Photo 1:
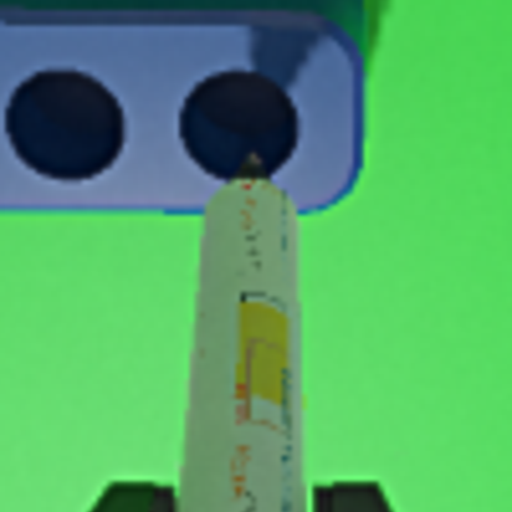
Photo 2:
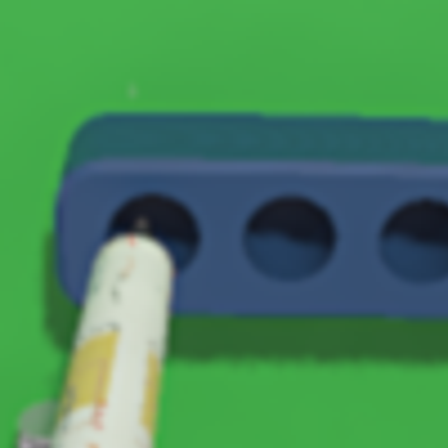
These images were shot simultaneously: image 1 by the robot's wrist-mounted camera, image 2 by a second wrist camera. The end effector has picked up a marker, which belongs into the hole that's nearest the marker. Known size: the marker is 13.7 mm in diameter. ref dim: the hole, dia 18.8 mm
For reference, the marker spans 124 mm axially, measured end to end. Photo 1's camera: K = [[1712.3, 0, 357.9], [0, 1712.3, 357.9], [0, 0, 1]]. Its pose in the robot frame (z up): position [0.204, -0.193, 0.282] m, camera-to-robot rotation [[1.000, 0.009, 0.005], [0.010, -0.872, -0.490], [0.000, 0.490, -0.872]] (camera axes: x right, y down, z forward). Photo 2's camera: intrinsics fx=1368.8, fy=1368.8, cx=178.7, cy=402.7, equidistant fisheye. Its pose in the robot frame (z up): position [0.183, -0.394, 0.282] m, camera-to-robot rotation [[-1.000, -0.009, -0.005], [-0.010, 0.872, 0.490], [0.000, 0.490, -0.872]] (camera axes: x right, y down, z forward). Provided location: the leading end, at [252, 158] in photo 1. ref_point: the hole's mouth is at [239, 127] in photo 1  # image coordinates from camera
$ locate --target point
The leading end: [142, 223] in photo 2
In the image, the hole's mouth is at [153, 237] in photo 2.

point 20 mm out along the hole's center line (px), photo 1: [230, 178]
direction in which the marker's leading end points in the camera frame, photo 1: [-0.04, -0.49, 0.87]
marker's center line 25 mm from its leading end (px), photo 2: [132, 276]
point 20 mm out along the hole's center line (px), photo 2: [151, 279]
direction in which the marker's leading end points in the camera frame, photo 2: [0.04, -0.49, 0.87]
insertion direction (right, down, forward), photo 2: [0.00, -0.49, 0.87]
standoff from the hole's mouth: 2.7 mm
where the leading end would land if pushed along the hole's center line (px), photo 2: [142, 218]
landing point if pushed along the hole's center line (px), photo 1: [253, 151]

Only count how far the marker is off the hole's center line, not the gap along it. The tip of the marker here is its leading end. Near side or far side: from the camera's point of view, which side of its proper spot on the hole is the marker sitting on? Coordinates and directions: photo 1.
Far side

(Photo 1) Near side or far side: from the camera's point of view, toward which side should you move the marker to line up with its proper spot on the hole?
Near side

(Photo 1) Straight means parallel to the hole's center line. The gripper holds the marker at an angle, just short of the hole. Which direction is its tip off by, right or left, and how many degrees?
Left, 2 degrees

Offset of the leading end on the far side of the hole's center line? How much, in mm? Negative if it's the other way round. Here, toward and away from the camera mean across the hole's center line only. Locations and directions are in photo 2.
-3.8

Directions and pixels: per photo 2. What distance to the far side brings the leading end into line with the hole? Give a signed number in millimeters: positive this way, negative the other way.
3.8
